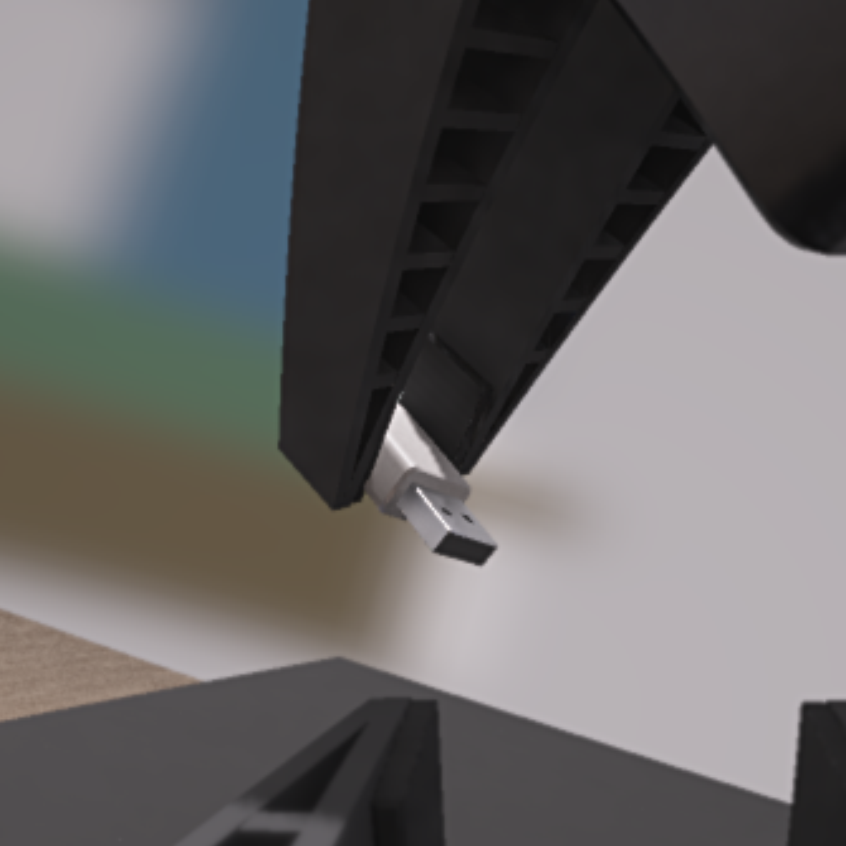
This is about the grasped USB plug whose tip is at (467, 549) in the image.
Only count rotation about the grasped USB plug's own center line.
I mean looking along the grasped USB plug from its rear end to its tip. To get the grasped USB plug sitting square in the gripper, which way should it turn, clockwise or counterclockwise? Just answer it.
Clockwise
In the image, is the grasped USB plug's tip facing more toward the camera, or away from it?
Toward
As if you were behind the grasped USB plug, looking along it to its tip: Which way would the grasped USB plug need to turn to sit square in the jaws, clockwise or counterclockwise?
Clockwise
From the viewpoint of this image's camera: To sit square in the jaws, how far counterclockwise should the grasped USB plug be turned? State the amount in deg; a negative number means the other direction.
24
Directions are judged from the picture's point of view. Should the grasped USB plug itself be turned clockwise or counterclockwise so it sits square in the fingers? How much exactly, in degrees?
24° counterclockwise
